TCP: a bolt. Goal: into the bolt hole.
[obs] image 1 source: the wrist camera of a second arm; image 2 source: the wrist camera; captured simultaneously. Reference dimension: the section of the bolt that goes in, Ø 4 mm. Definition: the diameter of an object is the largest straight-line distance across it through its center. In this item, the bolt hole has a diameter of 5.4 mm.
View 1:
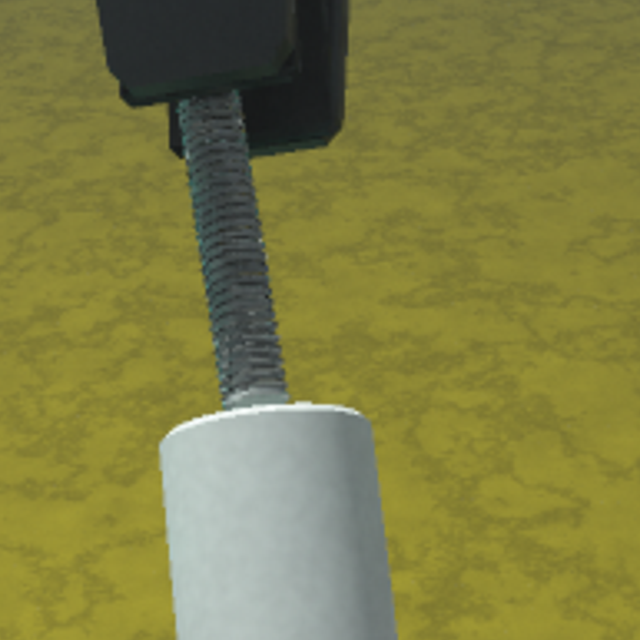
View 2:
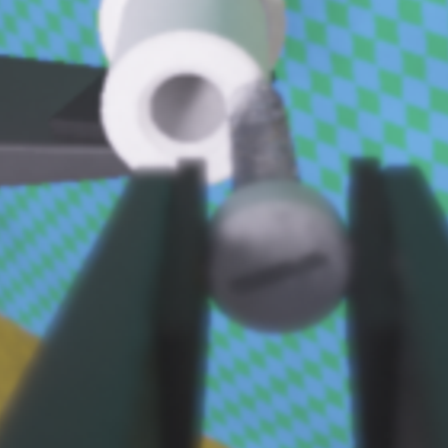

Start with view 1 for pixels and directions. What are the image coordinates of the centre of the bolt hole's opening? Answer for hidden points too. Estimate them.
(264, 430)

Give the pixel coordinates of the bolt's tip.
(256, 404)

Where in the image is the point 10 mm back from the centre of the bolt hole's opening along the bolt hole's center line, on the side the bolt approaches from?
(246, 255)

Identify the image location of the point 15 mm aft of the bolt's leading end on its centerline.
(219, 168)

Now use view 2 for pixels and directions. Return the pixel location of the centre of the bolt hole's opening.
(187, 113)

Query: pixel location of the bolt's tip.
(255, 108)

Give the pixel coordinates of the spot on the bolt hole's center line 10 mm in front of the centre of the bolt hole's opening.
(183, 177)

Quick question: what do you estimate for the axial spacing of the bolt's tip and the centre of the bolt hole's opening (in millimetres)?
2.7 mm

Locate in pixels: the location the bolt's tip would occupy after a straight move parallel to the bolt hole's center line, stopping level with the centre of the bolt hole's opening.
(254, 92)

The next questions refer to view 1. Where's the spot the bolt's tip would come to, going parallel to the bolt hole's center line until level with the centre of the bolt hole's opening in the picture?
(261, 450)

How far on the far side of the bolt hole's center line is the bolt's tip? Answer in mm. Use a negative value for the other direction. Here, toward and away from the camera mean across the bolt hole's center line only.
4.7

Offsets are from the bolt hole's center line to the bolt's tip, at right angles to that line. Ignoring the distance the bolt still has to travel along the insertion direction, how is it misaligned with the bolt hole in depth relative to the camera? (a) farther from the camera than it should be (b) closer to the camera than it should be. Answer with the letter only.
a

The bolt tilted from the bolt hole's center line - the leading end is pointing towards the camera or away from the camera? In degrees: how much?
Towards, 2.8 degrees

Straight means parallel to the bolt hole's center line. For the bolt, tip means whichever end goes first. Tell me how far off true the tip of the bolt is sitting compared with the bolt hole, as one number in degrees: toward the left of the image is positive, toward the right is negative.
-2.9°

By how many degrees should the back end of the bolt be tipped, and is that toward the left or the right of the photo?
2.9°, toward the right.

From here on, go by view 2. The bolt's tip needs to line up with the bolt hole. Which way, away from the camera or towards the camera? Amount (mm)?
Away, 1.6 mm

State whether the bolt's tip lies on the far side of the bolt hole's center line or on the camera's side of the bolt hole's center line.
Camera's side
